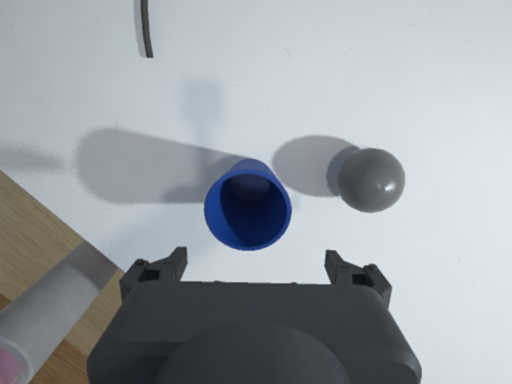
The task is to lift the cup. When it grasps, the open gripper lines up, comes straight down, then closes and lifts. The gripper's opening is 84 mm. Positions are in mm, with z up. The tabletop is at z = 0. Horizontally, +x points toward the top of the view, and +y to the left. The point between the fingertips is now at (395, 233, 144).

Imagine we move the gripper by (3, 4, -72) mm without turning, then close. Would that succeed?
Yes.

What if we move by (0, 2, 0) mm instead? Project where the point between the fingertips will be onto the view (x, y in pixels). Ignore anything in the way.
(252, 256)

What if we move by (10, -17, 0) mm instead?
(284, 242)

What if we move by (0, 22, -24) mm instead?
(224, 238)

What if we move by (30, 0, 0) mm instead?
(256, 211)
